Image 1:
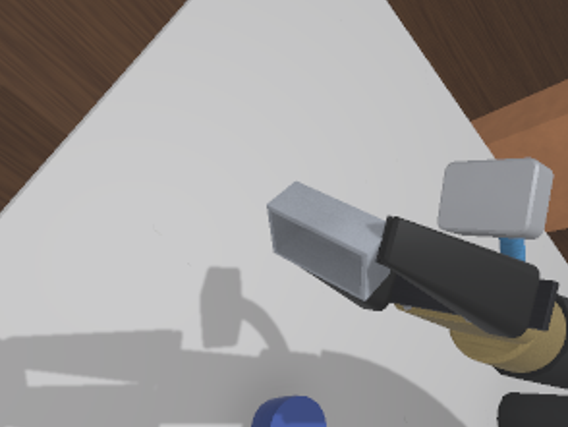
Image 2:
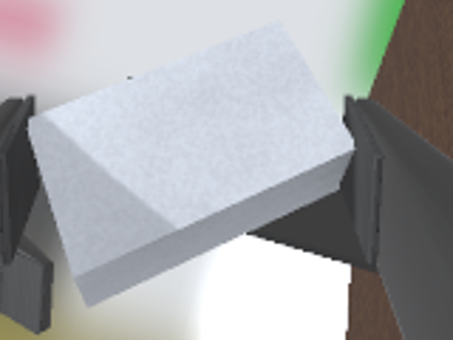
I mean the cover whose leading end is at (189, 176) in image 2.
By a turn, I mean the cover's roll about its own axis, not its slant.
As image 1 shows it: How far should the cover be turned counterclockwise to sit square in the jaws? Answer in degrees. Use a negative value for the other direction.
24
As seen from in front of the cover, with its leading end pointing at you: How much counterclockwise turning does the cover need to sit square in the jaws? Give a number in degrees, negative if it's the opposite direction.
24
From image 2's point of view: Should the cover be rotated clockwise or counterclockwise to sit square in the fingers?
clockwise
